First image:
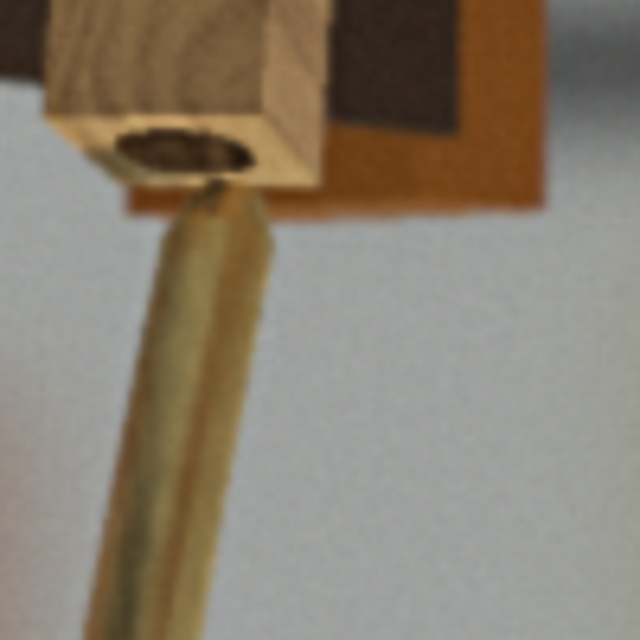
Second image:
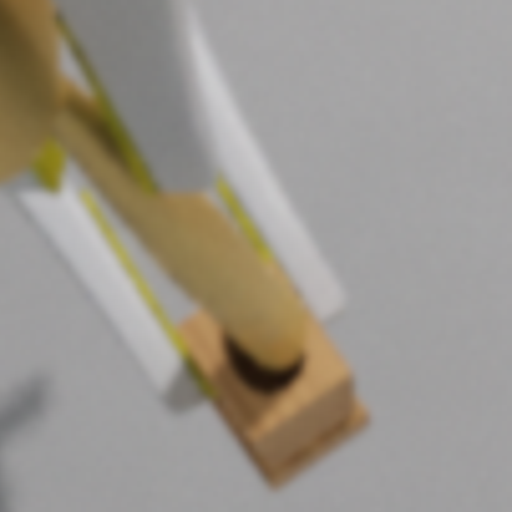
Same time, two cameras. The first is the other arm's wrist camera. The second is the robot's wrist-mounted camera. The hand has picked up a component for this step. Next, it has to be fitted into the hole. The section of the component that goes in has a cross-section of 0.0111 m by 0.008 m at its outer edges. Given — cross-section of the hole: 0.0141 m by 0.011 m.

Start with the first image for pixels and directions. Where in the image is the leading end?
(228, 193)
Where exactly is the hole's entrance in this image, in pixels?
(186, 152)
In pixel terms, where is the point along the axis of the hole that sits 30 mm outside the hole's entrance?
(168, 524)
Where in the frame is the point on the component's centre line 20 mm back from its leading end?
(179, 431)
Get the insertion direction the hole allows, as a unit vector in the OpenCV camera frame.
[0.00, -0.98, 0.22]
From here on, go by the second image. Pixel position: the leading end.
(284, 336)
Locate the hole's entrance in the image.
(262, 349)
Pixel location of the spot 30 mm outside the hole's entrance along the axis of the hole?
(247, 304)
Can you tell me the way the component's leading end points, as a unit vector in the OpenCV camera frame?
[0.07, 0.16, 0.98]
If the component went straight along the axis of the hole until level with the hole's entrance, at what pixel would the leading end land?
(286, 341)
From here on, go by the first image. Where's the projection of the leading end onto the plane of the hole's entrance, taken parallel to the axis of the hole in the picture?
(230, 155)
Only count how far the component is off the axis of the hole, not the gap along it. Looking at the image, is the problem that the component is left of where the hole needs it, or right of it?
It's right of it.
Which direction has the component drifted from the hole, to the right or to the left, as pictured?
It has drifted to the right.
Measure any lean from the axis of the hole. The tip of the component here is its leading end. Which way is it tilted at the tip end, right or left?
right
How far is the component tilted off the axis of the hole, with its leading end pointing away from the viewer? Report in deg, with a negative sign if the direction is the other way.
5
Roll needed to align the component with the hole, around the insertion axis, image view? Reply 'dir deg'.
ccw 38
